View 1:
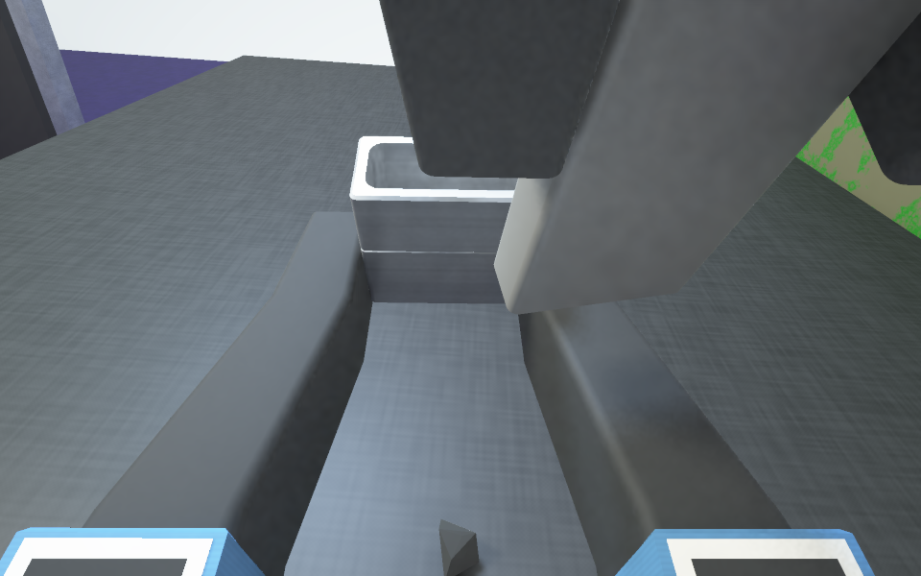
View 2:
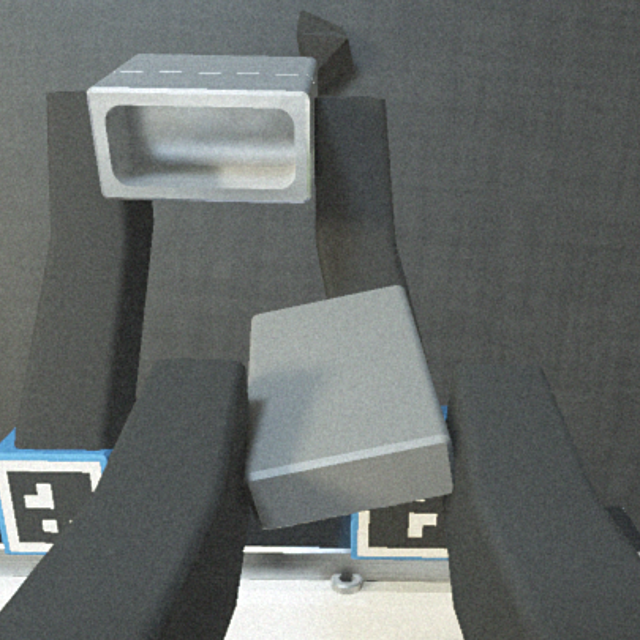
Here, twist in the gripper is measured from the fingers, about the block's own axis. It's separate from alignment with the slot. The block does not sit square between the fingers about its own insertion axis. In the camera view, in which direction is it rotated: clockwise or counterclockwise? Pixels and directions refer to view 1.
Counterclockwise
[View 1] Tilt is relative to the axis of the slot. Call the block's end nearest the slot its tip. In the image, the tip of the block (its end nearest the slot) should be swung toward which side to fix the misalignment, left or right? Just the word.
right
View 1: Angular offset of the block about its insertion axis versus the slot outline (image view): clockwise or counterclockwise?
counterclockwise
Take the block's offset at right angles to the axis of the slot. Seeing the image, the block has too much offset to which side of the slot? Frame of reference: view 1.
The right
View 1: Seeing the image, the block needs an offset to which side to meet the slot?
The left
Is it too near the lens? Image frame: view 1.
Yes
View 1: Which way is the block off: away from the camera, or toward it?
toward
